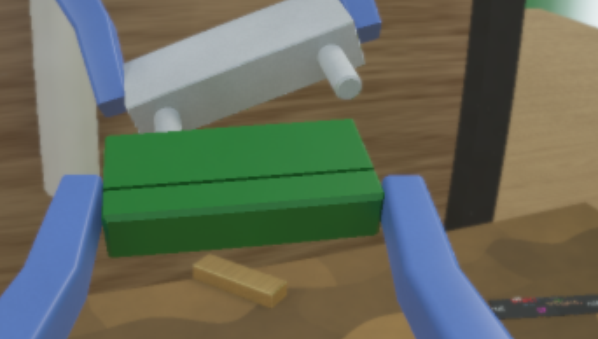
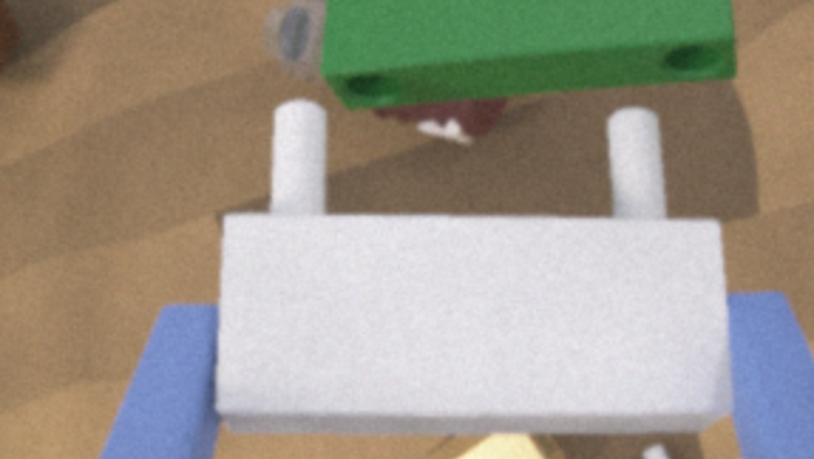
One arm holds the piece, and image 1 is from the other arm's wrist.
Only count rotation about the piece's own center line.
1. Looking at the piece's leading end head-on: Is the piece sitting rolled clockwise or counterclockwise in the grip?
Counterclockwise

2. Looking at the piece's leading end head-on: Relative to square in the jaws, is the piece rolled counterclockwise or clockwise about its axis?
Counterclockwise

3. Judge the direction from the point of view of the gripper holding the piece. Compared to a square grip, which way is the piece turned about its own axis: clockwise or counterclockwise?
Clockwise
